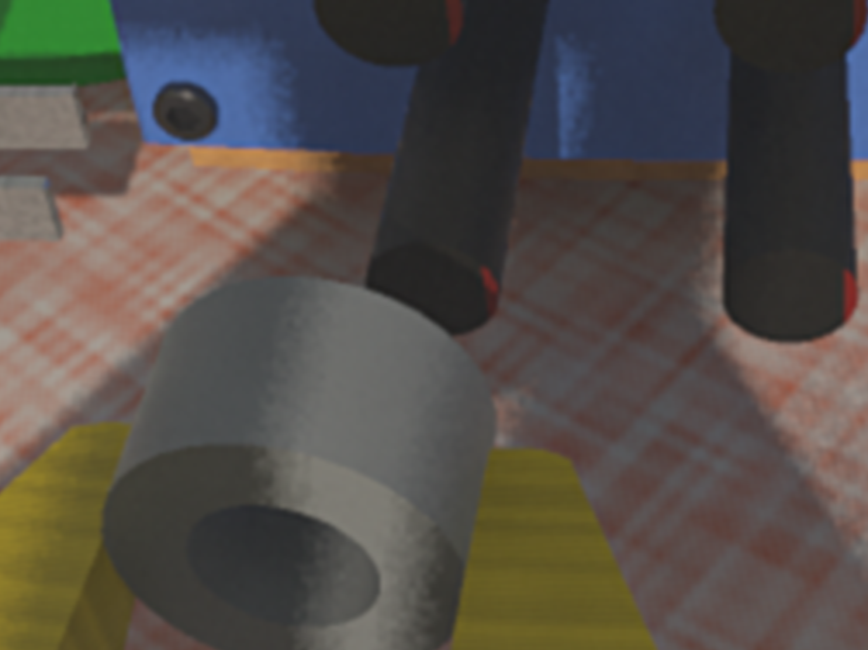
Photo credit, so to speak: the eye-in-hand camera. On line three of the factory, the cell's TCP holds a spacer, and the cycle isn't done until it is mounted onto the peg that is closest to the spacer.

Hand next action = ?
Tilt the spacer's rear end 2.4° away from the camera, pivoting on its leading end. Shift the spacer 5.0 mm right and 1.0 mm away from the camera. Then guide it straight on.
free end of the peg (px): (431, 291)
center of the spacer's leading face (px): (326, 398)
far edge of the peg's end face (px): (421, 334)
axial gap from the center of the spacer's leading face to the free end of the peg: 11.8 mm
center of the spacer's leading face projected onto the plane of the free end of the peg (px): (359, 263)
